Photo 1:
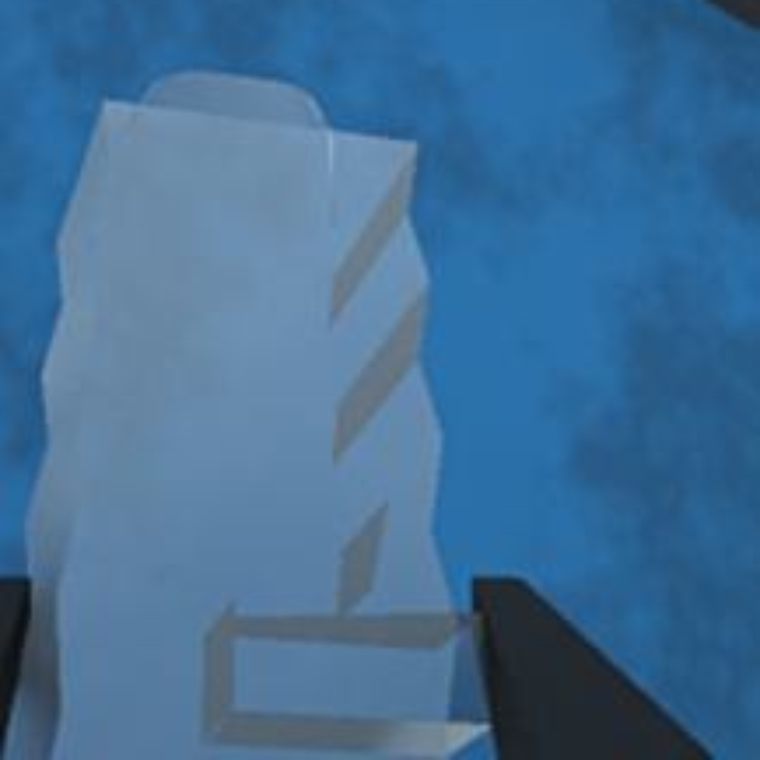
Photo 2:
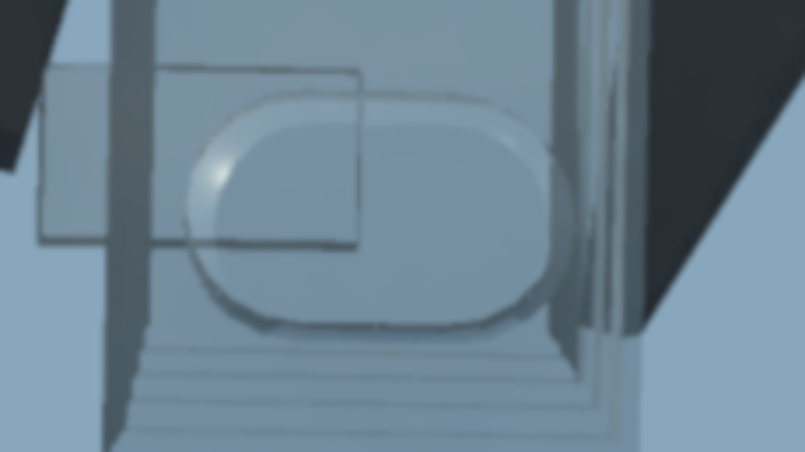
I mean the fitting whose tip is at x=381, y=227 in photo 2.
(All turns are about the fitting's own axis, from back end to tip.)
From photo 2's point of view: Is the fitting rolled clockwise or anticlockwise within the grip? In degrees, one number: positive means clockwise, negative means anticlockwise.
-13.9

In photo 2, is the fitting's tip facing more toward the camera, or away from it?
Toward

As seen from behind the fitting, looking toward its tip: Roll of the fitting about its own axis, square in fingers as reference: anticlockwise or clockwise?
Clockwise

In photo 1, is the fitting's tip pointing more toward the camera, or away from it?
Away
